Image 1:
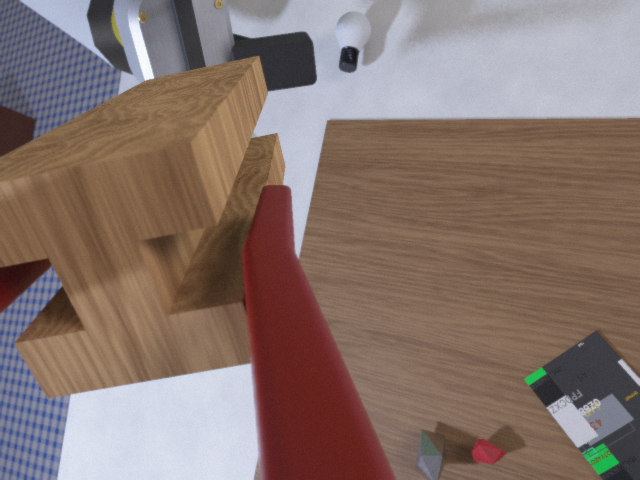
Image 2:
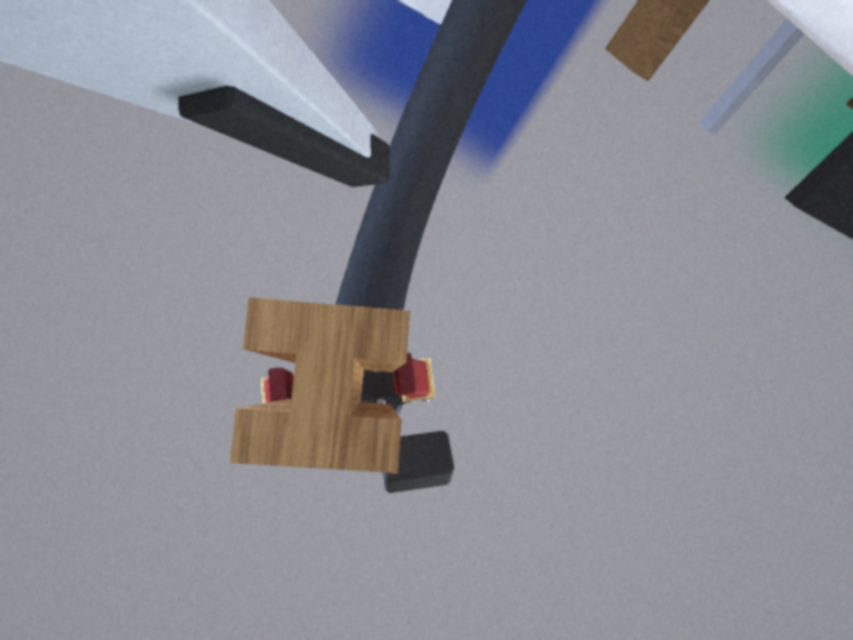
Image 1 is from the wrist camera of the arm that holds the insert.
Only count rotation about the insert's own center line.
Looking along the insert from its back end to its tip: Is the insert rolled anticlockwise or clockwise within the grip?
anticlockwise
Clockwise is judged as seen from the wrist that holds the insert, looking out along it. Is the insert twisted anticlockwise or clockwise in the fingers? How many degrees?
11.2° anticlockwise
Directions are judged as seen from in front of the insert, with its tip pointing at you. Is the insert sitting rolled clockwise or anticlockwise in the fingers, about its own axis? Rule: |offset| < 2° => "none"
clockwise
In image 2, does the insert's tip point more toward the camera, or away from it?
toward
